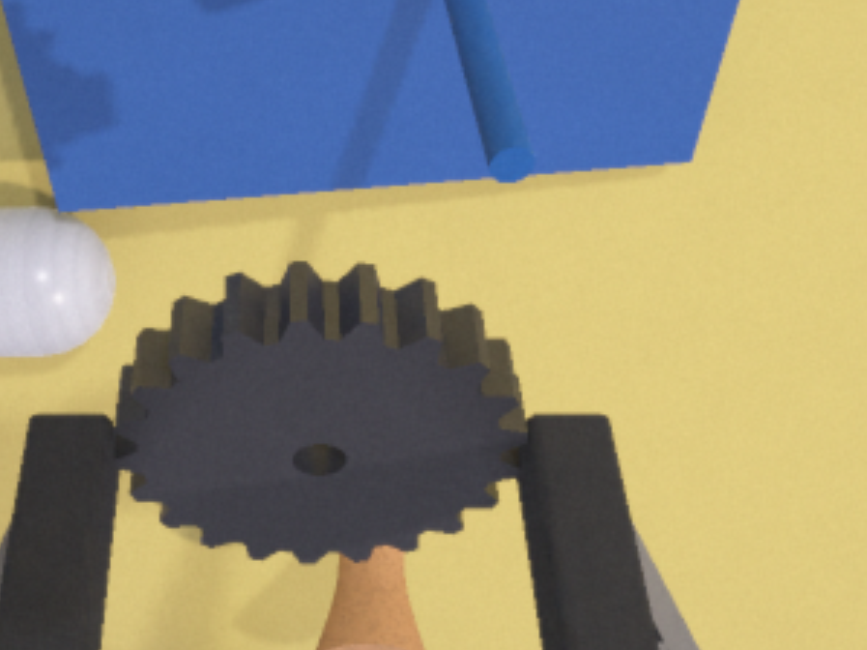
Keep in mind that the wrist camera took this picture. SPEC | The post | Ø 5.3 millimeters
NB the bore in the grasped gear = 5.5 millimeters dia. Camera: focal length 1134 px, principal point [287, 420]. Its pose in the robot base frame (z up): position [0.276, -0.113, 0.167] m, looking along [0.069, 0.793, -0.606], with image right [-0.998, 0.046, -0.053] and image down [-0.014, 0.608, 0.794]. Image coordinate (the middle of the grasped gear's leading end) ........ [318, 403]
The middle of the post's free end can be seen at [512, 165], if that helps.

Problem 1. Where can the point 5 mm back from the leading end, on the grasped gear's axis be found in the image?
[319, 441]

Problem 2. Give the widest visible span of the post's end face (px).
48 px

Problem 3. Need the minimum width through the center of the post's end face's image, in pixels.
34 px

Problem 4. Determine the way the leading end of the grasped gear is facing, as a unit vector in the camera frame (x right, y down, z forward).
[0.00, -0.79, 0.61]

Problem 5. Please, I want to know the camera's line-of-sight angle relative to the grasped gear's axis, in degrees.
52°

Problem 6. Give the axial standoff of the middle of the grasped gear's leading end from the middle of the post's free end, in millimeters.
26 mm

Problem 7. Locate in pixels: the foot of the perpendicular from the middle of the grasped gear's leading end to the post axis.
[560, 334]

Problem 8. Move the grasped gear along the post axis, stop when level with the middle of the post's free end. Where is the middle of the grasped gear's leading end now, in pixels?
[300, 234]

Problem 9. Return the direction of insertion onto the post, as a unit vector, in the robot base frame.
[0.12, 0.00, -0.99]

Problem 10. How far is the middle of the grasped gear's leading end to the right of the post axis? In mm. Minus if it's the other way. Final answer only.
-26

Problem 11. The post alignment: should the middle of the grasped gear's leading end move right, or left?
Right

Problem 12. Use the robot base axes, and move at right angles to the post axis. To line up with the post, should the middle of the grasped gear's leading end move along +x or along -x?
-x

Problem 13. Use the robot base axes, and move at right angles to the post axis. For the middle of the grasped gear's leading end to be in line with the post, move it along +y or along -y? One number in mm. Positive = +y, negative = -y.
-8

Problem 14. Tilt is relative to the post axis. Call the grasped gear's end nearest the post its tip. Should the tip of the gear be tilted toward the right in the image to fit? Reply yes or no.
no

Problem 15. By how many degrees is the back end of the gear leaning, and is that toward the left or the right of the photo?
4°, toward the left.

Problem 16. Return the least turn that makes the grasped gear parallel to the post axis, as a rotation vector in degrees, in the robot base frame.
[0, -4, 0]

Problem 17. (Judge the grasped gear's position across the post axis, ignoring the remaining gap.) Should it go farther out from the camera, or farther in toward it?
Farther in toward the camera, 4 mm.
